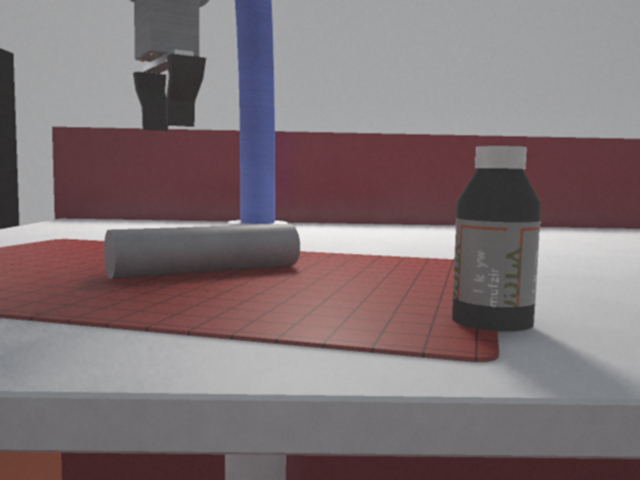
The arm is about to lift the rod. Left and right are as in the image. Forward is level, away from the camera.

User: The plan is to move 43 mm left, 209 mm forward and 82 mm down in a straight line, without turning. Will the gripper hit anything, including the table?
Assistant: No.
